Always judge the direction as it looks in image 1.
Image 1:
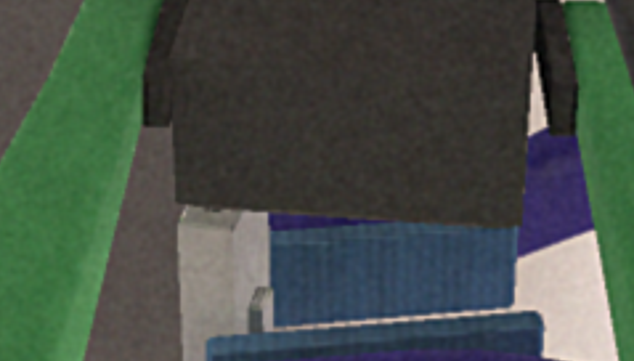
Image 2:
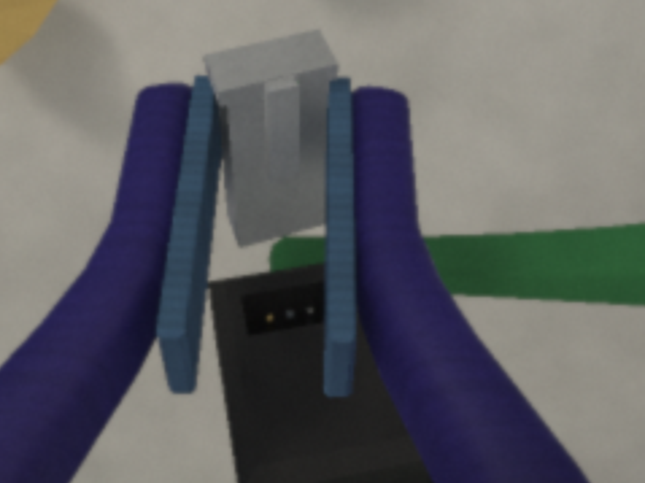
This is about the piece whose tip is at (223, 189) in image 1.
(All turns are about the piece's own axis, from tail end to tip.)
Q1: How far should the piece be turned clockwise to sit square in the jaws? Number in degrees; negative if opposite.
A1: -20
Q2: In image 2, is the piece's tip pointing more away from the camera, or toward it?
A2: Away
